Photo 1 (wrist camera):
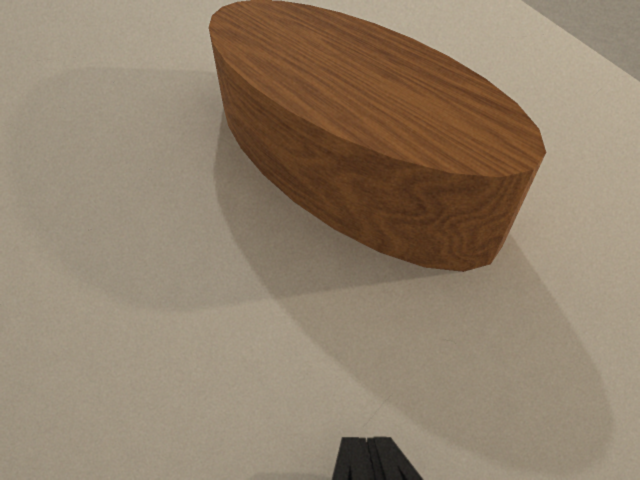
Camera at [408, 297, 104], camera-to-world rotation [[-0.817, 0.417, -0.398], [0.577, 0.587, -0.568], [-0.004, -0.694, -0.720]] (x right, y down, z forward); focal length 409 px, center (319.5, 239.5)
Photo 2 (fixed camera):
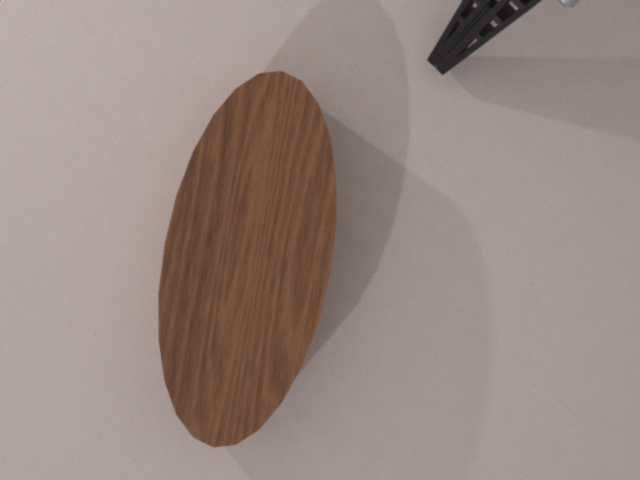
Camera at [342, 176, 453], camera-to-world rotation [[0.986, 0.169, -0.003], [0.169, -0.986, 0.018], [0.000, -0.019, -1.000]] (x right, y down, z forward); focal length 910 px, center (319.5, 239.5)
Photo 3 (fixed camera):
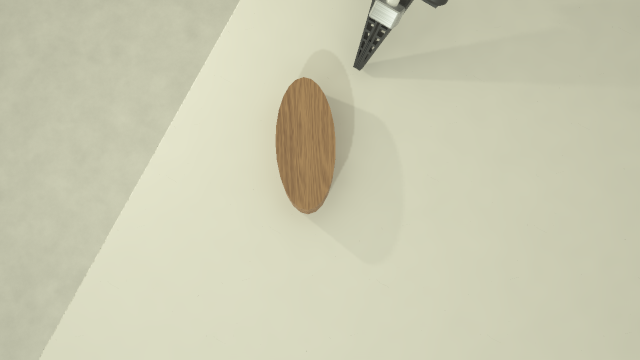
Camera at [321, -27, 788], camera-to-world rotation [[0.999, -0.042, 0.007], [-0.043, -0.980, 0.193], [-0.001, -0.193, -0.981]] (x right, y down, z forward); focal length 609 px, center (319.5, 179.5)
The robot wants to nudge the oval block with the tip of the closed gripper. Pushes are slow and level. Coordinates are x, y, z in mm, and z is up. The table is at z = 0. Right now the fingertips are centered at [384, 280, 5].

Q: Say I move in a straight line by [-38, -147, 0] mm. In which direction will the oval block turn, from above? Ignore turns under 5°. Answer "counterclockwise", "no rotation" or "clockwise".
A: no rotation
